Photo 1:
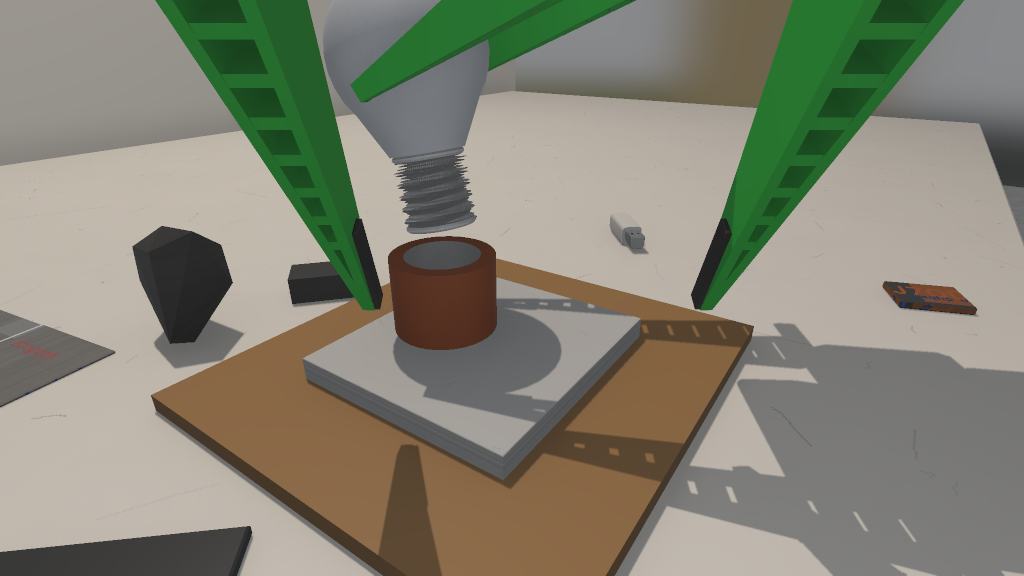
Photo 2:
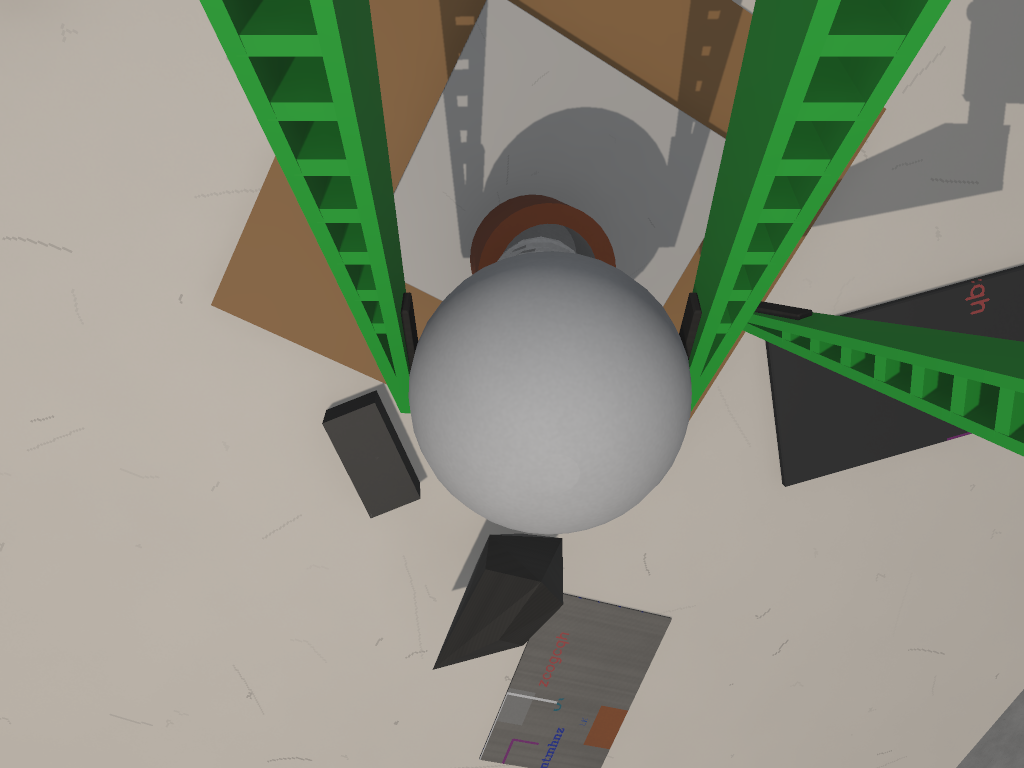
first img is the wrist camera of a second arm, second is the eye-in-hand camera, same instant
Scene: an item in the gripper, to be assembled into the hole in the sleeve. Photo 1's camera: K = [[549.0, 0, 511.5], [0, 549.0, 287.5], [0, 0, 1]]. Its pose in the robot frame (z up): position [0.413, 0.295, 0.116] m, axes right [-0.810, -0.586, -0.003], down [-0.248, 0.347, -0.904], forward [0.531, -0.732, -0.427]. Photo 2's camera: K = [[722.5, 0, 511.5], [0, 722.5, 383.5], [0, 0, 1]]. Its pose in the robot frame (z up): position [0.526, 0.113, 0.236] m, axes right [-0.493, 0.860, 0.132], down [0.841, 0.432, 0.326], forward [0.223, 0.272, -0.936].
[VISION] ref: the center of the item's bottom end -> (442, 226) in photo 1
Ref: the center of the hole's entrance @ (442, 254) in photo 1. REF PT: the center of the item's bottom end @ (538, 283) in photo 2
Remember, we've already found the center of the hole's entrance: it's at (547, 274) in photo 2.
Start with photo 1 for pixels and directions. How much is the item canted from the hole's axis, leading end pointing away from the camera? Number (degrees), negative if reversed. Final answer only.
-10
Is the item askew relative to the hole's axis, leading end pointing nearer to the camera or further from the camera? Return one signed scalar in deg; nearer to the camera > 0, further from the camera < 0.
10
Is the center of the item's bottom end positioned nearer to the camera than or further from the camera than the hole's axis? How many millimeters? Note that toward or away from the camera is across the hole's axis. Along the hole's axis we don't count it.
further, 4.0 mm
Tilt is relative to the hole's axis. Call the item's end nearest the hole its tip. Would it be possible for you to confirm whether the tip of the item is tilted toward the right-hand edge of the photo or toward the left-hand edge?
It is tilted toward the right-hand edge.
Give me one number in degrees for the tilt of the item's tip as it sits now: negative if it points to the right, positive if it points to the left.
-8°
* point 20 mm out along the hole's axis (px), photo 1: (439, 199)
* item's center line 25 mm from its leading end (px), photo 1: (428, 154)
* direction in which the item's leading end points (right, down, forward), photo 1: [0.15, 0.95, 0.28]
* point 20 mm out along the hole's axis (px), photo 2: (562, 289)
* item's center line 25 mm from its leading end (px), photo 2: (542, 322)
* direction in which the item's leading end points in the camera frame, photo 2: [0.00, -0.48, 0.88]
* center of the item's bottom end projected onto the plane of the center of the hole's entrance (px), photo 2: (533, 276)
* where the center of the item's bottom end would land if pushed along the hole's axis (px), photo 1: (443, 250)
